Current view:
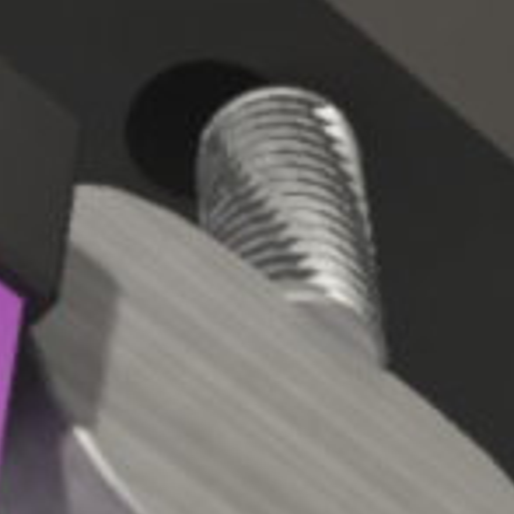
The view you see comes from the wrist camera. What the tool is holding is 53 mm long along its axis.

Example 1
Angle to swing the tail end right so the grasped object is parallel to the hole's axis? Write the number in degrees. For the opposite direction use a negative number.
-3

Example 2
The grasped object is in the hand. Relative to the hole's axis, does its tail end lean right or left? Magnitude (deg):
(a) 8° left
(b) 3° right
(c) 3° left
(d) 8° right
b

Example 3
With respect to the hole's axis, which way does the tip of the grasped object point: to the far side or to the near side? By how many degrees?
Far side, 3°

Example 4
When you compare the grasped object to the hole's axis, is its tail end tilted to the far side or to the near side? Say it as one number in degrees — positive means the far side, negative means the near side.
-3
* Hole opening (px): (210,133)
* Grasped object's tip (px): (278,156)
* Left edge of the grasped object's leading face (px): (198,155)
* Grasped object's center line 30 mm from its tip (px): (302,444)
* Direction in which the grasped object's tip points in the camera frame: [-0.07, -0.57, 0.82]
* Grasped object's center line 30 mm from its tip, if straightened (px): (273,466)
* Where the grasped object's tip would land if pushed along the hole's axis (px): (279,139)
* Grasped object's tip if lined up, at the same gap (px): (209,150)
